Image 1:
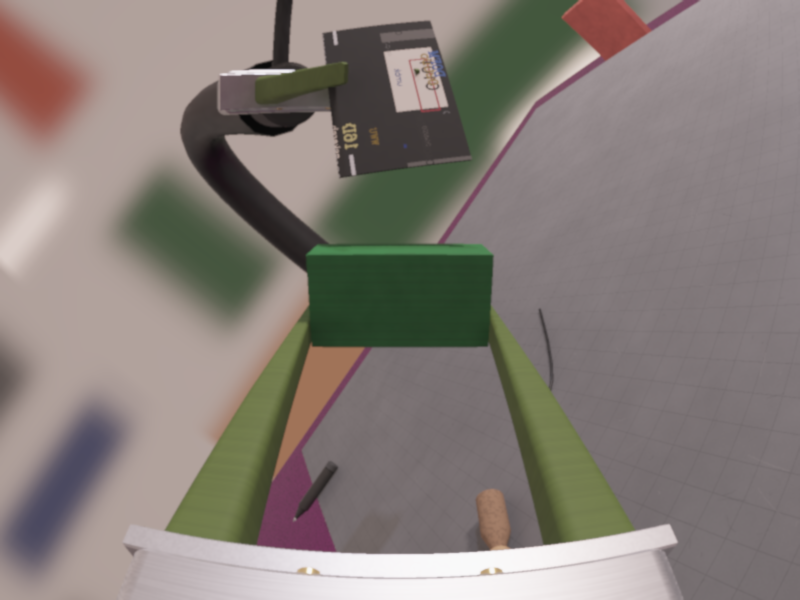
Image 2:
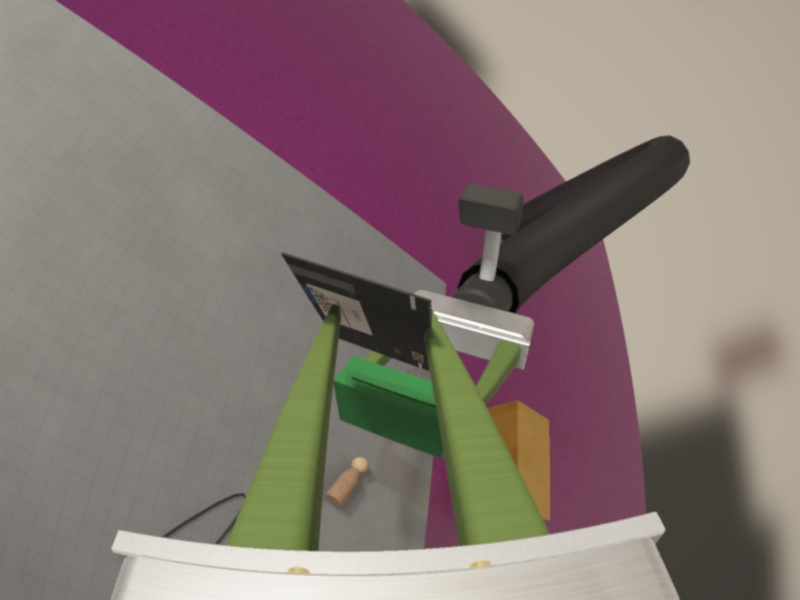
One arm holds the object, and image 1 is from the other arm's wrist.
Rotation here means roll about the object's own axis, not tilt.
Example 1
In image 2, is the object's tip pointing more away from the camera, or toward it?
Away
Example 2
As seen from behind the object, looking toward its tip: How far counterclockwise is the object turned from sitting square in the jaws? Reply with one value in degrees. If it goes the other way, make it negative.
-24
